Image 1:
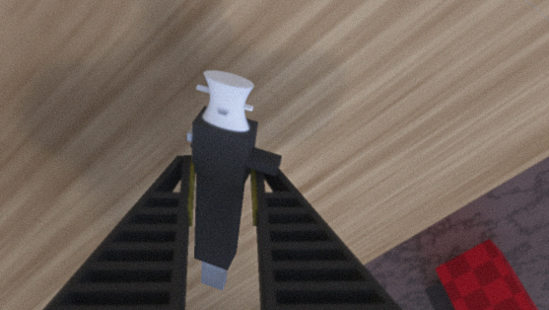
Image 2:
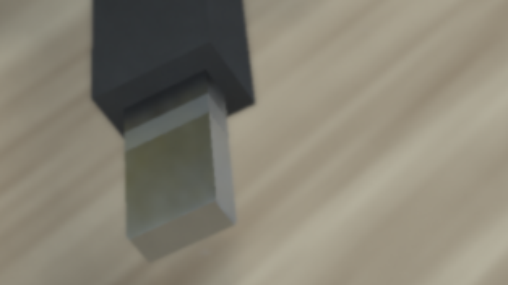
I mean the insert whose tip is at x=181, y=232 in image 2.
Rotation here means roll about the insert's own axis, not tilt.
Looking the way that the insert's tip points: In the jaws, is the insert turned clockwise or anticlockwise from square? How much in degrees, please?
clockwise, 22.2 degrees
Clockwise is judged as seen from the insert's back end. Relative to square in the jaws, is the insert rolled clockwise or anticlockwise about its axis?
clockwise
